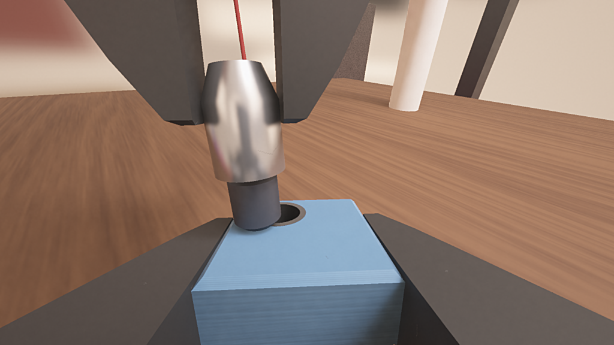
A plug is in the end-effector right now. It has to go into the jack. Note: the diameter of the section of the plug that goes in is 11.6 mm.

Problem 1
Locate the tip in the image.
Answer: (258, 222)
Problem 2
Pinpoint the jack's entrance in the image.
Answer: (278, 212)
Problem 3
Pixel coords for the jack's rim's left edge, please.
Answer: (257, 214)
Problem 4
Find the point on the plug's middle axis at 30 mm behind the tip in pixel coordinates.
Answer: (240, 97)
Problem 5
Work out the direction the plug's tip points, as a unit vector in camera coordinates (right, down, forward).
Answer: [0.06, 0.95, 0.32]
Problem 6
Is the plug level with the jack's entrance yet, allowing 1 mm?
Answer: yes
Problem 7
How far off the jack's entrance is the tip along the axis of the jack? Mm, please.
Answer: 0.5 mm
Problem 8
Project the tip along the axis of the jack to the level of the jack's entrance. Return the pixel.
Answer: (259, 223)
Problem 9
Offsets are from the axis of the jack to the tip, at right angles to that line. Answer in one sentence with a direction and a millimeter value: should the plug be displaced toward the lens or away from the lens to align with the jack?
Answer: It should be displaced 5.3 mm away from the lens.
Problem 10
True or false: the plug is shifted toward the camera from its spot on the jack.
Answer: True
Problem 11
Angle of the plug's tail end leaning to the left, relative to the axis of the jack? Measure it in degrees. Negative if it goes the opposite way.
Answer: 3
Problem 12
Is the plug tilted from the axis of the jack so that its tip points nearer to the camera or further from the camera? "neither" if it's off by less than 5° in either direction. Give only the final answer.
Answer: neither
